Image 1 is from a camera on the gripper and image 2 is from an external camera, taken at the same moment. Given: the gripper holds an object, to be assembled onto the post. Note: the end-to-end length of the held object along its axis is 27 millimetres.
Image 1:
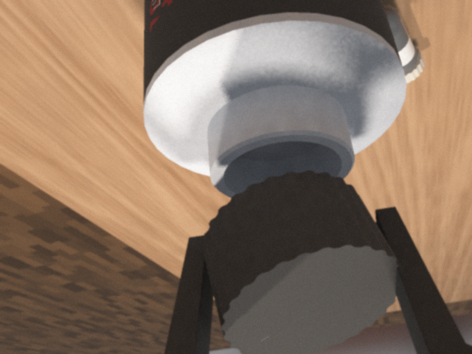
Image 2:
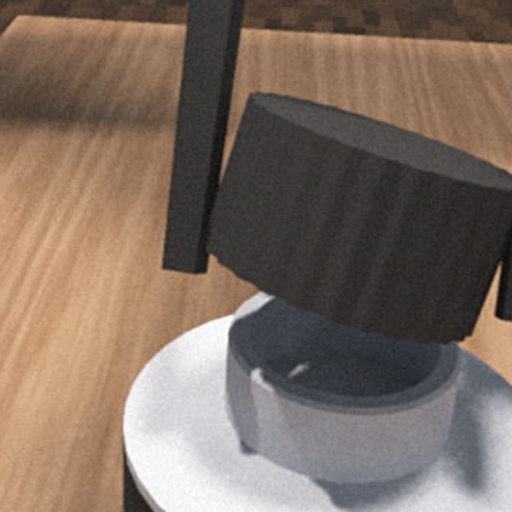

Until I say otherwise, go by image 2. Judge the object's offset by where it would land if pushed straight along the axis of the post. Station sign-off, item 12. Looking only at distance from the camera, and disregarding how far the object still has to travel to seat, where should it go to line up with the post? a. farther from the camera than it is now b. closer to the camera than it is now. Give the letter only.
a
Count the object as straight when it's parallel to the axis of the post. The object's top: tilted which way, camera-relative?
Away from the camera.
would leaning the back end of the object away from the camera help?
no
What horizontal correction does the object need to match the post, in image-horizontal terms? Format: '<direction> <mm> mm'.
right 2.7 mm
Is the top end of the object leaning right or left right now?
Right
